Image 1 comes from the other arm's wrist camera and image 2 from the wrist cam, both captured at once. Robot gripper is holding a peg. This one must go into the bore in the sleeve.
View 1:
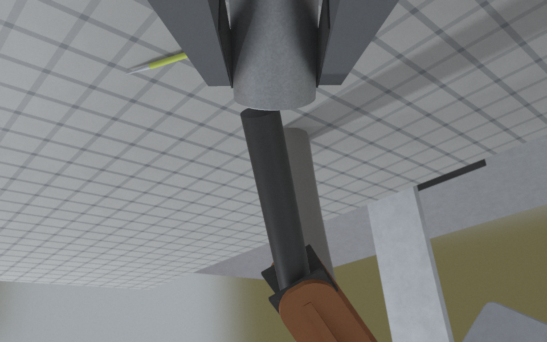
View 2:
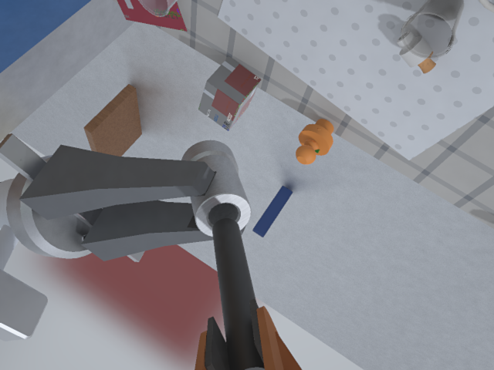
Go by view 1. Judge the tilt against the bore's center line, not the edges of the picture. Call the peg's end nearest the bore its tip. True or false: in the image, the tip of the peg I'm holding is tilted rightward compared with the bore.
False

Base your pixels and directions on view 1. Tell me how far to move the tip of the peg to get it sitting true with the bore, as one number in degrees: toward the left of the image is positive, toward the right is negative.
-10°

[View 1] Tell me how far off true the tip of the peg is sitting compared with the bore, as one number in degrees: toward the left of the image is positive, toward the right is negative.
10°

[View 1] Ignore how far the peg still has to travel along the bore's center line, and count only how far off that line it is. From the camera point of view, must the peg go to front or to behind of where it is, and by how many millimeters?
To behind, 2.7 mm

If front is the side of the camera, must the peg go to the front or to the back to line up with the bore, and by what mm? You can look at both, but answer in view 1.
To the back, 2.7 mm.

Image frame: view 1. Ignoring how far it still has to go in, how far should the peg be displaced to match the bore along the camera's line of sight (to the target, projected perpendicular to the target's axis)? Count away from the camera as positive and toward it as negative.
+2.7 mm

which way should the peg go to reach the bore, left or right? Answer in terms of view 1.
right
